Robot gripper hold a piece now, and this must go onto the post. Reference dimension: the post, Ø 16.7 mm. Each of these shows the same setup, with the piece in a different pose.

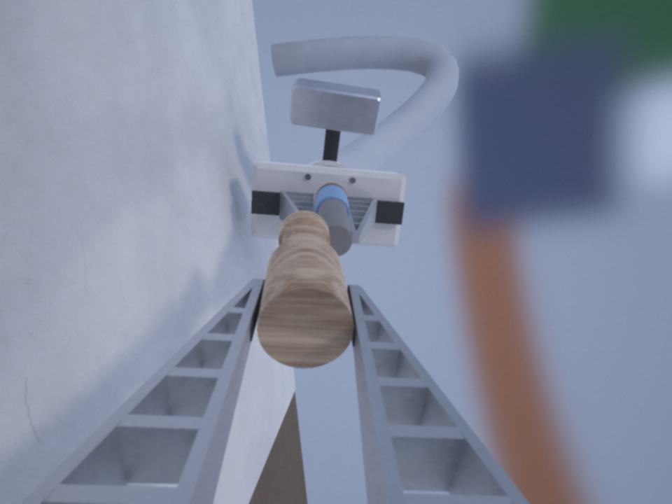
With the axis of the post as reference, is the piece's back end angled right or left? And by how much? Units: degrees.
right, 3°
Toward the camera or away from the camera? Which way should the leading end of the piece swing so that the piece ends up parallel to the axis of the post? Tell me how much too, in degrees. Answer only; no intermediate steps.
0°
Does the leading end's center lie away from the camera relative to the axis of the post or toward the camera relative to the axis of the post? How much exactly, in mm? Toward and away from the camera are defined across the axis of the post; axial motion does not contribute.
toward, 4.4 mm
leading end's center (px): x=304, y=233

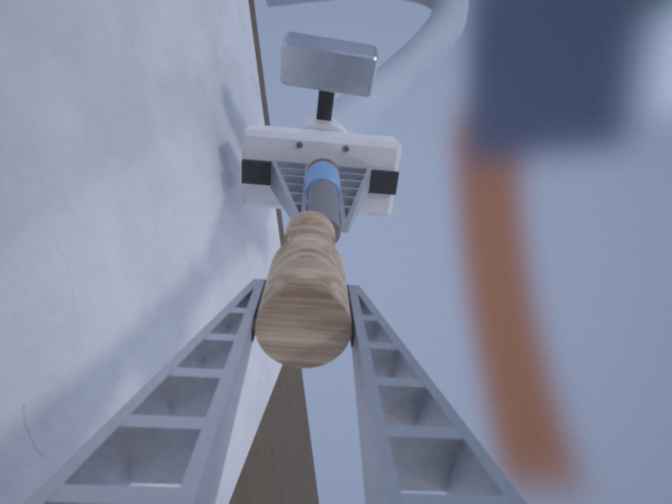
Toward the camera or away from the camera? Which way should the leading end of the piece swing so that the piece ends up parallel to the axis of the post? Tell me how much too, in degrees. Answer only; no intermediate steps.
toward, 10°
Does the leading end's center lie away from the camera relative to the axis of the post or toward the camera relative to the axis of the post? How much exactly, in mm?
toward, 0.6 mm
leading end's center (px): x=310, y=234

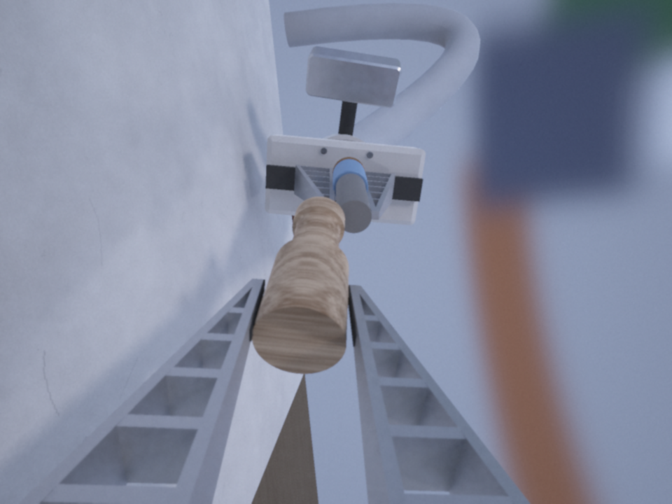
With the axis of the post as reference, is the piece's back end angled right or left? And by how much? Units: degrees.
left, 3°
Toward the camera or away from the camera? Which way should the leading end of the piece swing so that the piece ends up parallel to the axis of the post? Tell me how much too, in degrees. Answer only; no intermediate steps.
away, 6°
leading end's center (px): x=319, y=219

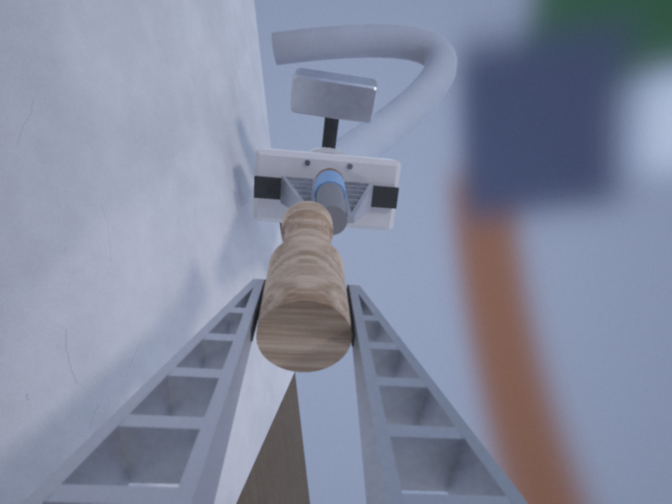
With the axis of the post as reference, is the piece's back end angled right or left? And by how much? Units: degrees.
right, 1°
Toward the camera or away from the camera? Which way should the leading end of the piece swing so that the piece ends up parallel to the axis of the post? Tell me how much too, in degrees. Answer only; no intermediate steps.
away, 5°
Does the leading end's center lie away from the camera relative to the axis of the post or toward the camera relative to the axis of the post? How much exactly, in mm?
toward, 6.9 mm
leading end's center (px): x=307, y=223

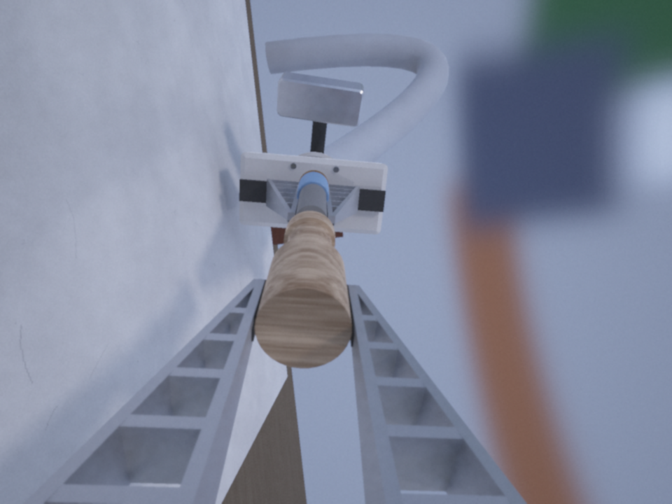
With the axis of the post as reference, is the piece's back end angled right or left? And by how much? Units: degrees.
0°
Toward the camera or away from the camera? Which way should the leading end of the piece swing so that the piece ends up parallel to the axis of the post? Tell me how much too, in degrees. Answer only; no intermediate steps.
0°
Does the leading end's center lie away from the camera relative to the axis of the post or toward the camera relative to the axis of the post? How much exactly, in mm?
0.0 mm
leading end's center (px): x=310, y=234
